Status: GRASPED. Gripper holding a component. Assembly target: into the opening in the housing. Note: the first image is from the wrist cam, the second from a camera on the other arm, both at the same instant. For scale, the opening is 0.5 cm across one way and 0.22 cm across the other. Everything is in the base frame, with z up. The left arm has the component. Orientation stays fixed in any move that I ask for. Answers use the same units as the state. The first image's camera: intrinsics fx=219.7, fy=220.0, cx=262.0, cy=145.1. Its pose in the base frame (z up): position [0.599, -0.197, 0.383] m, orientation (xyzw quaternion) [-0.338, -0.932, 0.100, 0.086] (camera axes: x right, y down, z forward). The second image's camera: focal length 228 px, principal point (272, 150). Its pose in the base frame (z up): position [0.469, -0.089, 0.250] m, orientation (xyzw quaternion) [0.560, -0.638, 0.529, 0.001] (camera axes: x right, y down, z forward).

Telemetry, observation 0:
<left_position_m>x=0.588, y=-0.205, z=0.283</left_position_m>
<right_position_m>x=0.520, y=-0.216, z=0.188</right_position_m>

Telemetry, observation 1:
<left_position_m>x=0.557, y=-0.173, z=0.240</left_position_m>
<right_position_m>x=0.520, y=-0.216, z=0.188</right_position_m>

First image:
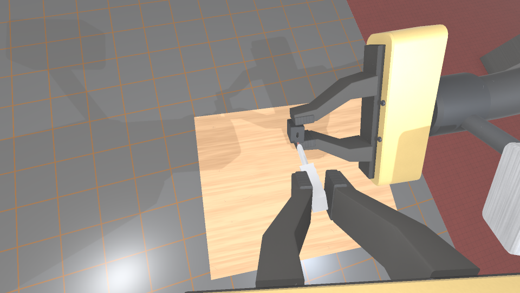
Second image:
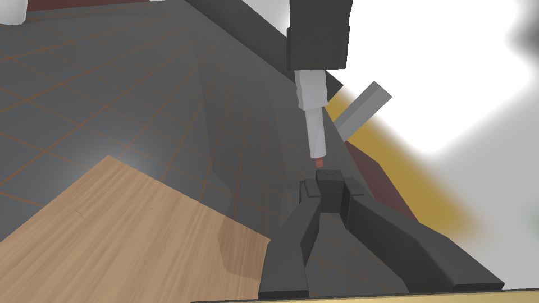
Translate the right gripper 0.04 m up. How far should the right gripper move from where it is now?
x=0.000, y=0.000, z=0.040
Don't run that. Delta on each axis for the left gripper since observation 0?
x=-0.031, y=0.032, z=-0.043
